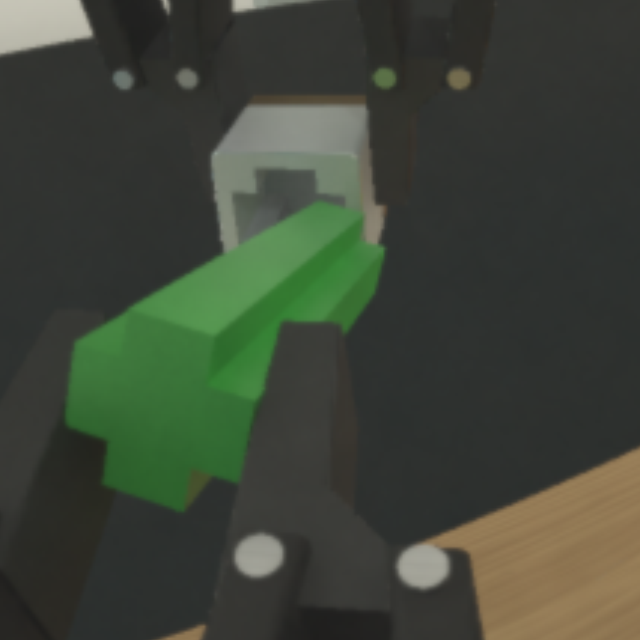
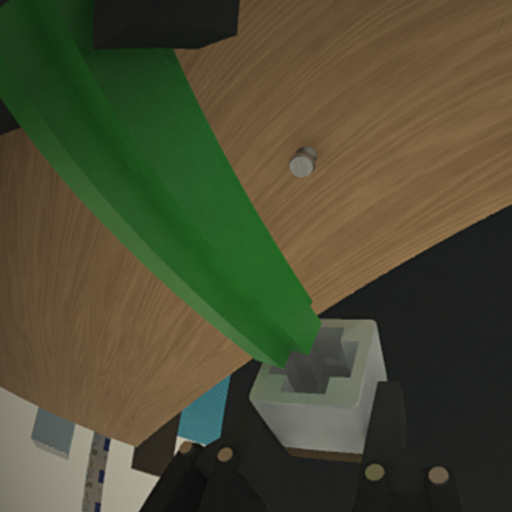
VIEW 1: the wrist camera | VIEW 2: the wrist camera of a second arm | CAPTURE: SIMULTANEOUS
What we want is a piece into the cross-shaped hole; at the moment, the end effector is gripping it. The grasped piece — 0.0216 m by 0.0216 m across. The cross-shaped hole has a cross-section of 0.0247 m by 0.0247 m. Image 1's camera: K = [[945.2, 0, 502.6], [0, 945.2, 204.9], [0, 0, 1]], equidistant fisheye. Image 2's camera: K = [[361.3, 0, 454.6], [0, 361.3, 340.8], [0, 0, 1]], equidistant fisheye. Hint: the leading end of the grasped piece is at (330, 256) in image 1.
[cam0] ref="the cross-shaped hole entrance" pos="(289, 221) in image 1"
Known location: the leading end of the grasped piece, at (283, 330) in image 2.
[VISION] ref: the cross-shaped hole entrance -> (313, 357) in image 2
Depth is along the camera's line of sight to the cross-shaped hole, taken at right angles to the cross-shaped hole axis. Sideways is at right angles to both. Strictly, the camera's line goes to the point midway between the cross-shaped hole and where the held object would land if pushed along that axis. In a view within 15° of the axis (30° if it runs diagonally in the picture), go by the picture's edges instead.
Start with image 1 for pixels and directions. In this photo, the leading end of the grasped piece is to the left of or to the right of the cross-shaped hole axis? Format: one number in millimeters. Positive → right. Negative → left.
10.7

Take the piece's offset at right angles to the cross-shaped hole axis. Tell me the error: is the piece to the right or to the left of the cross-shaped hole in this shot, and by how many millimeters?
To the right, 10.7 millimeters
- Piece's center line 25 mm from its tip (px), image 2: (243, 284)
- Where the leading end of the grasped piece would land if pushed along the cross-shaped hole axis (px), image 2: (289, 343)

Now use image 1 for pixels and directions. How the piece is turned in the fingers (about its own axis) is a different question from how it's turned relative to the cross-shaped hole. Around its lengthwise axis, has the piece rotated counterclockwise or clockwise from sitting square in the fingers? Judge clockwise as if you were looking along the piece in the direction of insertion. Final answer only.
Clockwise

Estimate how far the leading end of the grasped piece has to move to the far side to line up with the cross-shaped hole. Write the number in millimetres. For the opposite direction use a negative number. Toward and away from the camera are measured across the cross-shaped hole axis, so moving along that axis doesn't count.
-0.9

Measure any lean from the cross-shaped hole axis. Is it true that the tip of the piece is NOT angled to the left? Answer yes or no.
yes

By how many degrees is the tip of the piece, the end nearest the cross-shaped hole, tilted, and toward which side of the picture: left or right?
8° to the right
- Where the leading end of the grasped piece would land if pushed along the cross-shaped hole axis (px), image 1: (335, 243)
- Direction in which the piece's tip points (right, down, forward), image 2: [-0.02, 0.39, 0.92]
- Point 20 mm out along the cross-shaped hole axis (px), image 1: (268, 270)

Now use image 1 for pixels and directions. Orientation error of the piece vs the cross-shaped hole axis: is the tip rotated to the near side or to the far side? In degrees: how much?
Far side, 19 degrees

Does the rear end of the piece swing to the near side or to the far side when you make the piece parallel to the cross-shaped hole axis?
Far side

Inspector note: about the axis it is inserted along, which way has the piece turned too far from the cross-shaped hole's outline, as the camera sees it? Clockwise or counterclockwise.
clockwise
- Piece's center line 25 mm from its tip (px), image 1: (303, 280)

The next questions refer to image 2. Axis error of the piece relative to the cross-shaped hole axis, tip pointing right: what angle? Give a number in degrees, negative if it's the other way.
11

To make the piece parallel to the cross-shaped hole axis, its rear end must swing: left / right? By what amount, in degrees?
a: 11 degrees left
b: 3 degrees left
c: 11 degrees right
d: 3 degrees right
c
